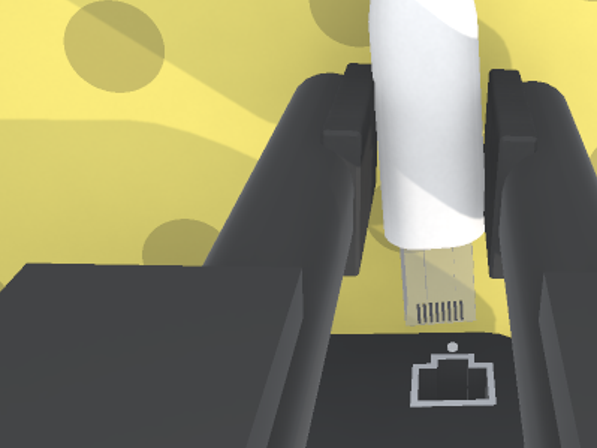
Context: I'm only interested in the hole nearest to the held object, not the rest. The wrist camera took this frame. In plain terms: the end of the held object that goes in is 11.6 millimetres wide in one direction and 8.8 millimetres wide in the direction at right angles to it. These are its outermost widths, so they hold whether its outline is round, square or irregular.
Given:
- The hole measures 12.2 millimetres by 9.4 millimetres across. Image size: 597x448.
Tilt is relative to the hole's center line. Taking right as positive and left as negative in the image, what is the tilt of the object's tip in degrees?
4°
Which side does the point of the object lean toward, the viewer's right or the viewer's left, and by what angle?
The viewer's right, 4°
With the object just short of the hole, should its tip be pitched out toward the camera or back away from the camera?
Back away from the camera
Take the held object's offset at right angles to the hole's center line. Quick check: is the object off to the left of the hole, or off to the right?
It's off to the left.
